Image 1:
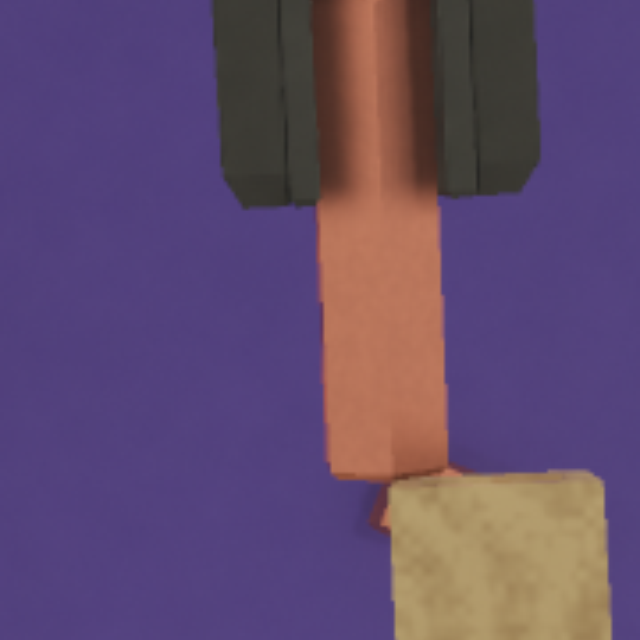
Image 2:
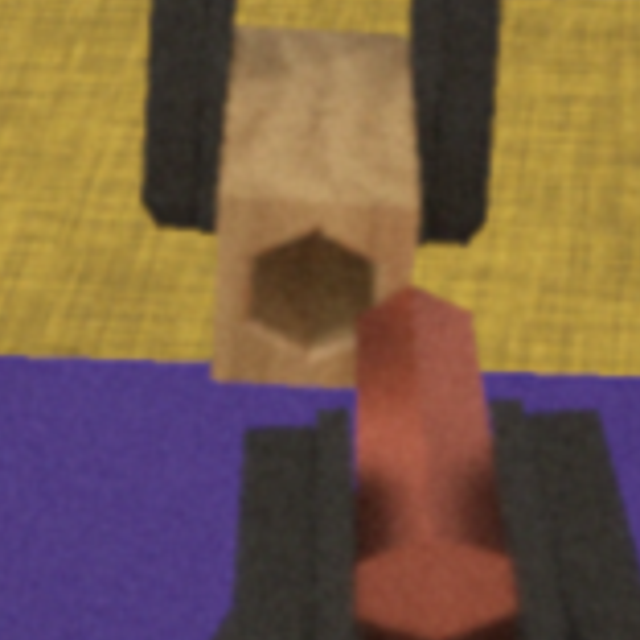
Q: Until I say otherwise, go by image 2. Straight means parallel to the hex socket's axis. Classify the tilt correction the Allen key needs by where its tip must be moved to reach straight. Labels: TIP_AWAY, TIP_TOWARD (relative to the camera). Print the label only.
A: TIP_TOWARD

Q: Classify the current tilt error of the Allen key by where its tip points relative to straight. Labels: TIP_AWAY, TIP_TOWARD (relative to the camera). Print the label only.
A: TIP_AWAY

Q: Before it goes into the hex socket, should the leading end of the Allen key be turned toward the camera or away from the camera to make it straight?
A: toward

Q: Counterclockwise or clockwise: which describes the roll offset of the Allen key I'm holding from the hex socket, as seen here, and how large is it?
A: Counterclockwise, 7°.

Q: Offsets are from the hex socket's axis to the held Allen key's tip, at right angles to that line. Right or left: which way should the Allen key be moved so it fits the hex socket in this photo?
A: left

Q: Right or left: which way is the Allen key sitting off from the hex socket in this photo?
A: right

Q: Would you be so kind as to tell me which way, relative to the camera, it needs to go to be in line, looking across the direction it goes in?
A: Toward the camera
